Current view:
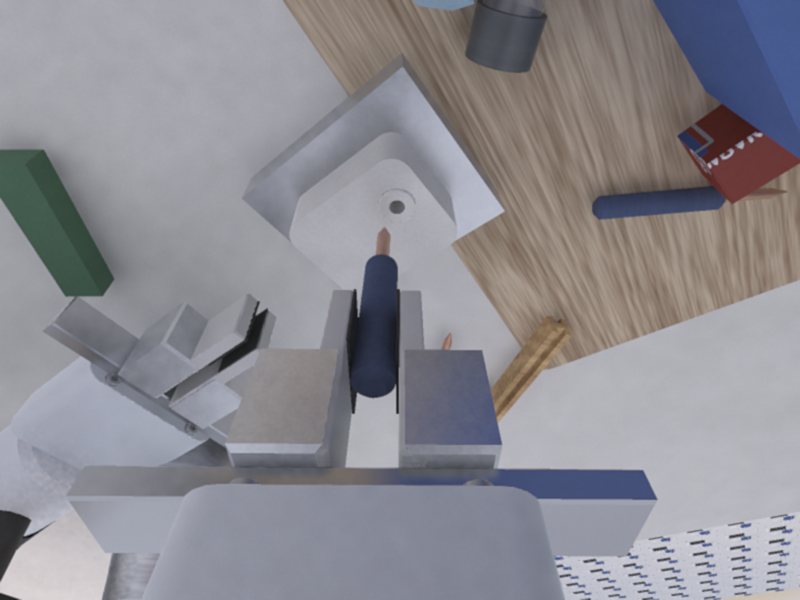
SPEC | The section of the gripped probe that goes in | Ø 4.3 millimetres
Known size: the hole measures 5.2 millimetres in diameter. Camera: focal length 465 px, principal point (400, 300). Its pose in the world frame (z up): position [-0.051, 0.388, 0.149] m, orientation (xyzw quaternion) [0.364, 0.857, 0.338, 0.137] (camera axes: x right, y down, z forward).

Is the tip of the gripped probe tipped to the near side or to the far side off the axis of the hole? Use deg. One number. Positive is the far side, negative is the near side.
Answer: 8
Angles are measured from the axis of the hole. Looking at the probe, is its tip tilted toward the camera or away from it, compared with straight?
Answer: away
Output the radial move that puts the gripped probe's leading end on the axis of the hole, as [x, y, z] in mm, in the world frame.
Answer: [-8.4, -2.3, 0.0]
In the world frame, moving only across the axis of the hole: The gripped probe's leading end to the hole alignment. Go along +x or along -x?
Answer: -x
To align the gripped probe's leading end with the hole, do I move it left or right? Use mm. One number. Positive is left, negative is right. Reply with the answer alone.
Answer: -4.1
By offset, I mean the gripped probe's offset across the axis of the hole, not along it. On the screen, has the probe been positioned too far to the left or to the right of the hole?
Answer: It has been positioned too far to the left.
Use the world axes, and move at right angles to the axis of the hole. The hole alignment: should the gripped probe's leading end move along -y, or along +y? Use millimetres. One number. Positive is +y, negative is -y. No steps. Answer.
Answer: -2.3
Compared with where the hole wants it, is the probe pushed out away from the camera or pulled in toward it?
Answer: Pushed out
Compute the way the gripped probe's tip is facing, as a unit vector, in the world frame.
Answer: [0.09, 0.11, -0.99]
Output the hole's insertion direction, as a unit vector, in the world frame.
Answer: [0.00, 0.00, -1.00]
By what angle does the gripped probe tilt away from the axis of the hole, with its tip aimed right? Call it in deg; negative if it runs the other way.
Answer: 1
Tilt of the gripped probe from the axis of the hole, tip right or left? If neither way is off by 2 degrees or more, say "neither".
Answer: neither
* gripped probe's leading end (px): (384, 227)
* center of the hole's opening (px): (397, 207)
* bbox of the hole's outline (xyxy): [389, 200, 404, 214]
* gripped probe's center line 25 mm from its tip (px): (381, 265)
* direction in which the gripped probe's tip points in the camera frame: [0.00, -0.57, 0.82]
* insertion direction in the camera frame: [-0.01, -0.68, 0.73]
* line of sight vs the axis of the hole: 32 degrees
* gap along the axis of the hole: 0.2 mm
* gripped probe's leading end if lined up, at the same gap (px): (397, 207)
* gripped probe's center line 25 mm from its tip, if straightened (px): (383, 275)
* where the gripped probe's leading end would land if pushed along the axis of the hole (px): (384, 227)
